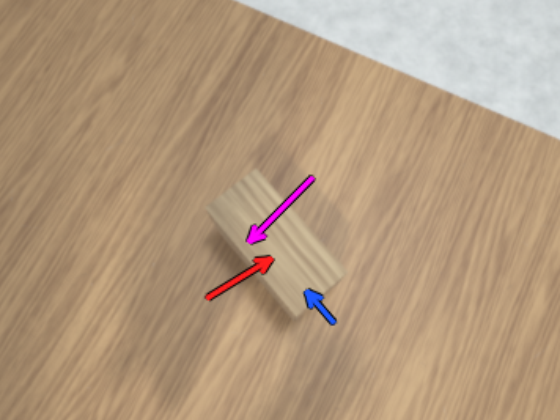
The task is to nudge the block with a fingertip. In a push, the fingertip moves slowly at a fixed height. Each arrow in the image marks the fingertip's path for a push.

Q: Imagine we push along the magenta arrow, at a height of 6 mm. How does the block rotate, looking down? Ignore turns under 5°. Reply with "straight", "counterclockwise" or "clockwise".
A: counterclockwise
